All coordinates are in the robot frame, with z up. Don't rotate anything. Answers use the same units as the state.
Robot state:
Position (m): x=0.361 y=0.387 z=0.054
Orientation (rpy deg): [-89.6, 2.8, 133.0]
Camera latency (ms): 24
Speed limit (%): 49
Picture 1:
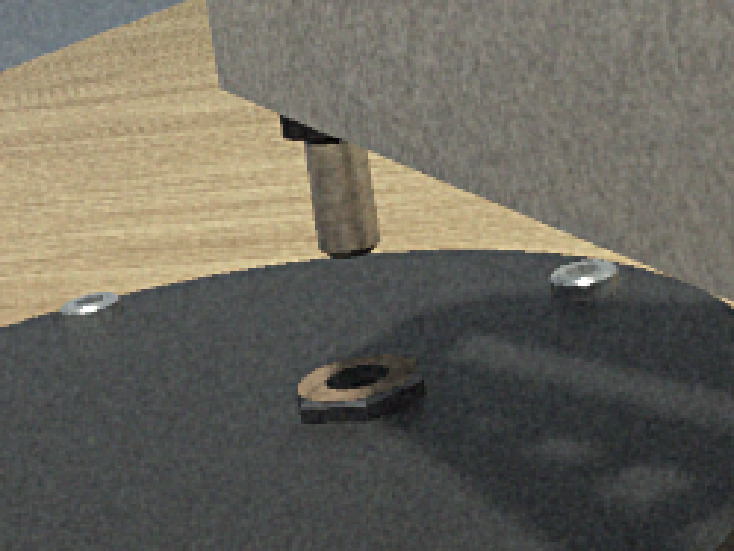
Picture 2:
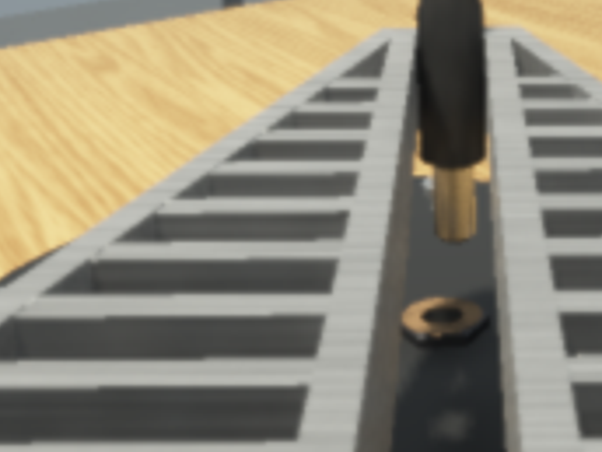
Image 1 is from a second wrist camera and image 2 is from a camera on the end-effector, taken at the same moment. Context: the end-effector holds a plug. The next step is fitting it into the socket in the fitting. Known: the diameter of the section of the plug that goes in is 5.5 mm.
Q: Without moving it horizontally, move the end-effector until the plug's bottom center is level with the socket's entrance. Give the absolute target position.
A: x=0.361 y=0.387 z=0.044
